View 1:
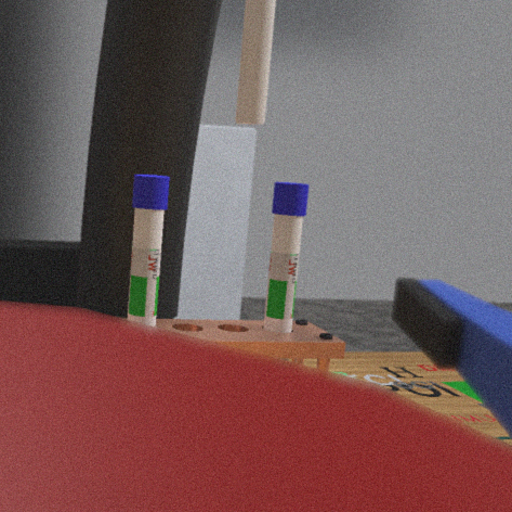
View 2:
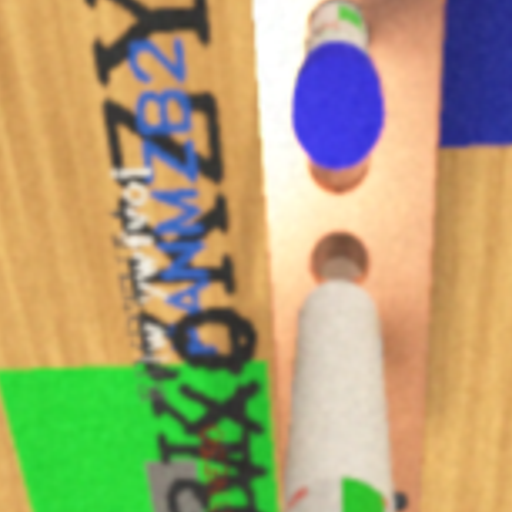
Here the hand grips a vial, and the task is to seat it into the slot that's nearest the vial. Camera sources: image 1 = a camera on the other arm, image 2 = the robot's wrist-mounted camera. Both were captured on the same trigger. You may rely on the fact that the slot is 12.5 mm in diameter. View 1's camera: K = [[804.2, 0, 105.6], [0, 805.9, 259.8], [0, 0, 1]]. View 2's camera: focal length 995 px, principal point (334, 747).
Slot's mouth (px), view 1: (233, 328)
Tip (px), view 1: (249, 123)
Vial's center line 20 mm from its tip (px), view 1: (254, 70)
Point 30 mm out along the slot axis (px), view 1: (239, 253)
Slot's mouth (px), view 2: (338, 158)
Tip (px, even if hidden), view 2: (337, 321)
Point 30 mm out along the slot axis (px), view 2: (338, 205)
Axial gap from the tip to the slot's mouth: 80.2 mm
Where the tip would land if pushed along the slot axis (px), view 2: (336, 162)
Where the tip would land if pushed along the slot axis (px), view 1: (231, 328)
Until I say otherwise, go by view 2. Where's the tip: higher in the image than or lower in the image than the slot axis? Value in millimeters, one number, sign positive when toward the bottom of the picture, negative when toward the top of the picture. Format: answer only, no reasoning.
0.6
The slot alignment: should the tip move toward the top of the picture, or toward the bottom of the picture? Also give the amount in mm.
0.6 mm up
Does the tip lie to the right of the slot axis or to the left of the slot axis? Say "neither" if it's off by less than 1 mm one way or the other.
neither
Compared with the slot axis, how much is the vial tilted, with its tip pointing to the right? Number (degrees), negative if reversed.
0
